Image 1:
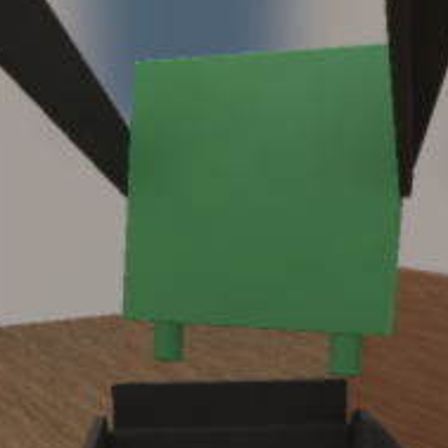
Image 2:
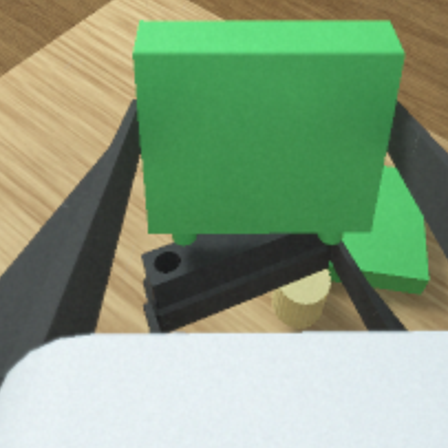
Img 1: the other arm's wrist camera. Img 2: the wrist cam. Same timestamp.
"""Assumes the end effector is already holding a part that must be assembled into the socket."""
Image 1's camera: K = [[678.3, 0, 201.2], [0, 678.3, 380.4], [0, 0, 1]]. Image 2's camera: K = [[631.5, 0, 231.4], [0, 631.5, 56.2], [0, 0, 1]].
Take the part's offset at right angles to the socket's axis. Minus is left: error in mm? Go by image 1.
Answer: 6.3 mm
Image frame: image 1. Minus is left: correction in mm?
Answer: -6.3 mm
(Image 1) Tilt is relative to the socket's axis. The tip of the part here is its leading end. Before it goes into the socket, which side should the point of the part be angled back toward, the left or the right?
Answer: It should be angled back toward the right.
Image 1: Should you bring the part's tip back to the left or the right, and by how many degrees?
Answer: The right, 5°
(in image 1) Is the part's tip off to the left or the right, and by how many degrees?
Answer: The left, 5°
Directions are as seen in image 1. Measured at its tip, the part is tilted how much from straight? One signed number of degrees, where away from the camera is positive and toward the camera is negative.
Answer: +3°
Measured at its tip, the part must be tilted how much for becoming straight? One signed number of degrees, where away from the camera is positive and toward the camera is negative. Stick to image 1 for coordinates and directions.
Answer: -3°
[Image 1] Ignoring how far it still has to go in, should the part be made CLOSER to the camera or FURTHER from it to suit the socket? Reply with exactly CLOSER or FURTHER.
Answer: FURTHER
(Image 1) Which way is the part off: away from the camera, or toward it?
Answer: toward
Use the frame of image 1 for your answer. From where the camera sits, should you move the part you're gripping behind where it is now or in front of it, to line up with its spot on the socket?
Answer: Behind
